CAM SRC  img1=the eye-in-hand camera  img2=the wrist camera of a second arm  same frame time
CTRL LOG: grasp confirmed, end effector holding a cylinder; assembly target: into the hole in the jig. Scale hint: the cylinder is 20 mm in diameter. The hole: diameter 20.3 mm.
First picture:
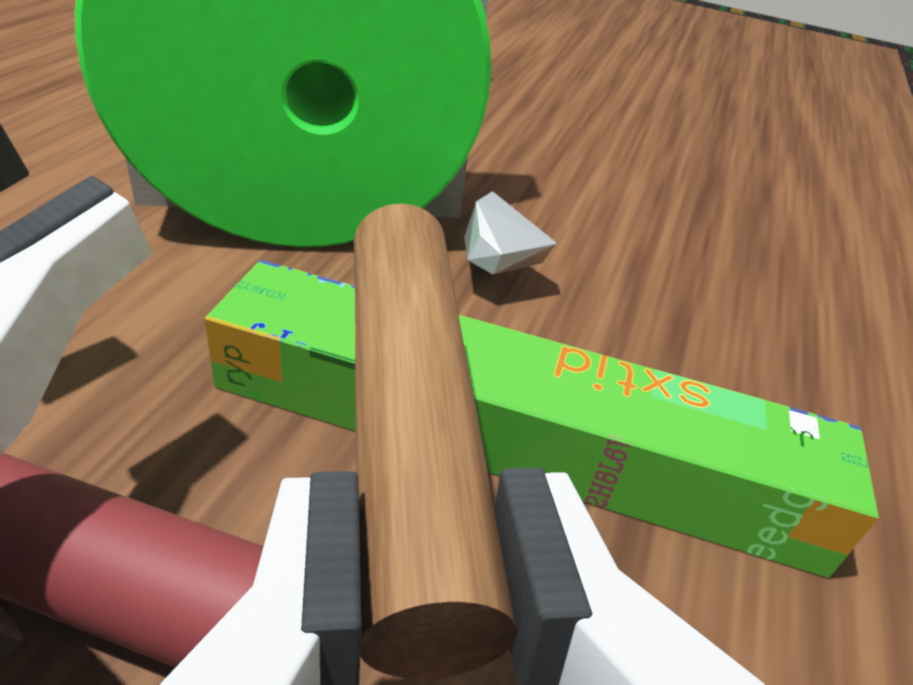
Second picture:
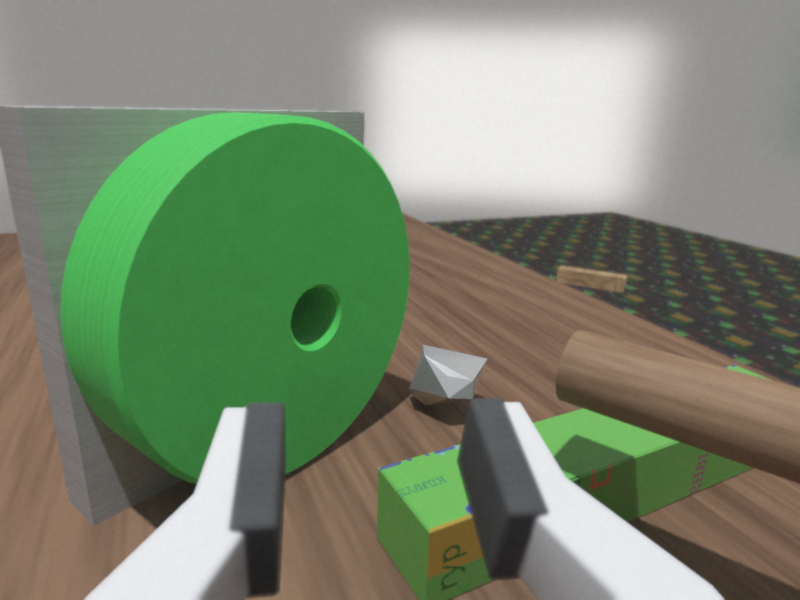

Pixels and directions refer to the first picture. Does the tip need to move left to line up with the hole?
Yes
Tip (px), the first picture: [399, 243]
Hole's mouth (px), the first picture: [320, 98]
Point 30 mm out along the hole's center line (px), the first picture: [317, 143]
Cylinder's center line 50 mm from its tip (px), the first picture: [415, 410]
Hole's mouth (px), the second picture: [317, 317]
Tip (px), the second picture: [571, 365]
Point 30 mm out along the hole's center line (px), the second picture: [387, 342]
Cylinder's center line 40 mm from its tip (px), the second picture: [738, 416]
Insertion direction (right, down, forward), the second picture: [-0.78, -0.23, 0.59]
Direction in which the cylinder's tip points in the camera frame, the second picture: [-0.78, -0.23, 0.59]
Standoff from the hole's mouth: 79 mm
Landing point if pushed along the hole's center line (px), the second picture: [357, 299]
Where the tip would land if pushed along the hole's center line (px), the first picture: [385, 97]

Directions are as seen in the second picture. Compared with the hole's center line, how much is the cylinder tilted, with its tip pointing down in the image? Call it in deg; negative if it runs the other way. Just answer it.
0
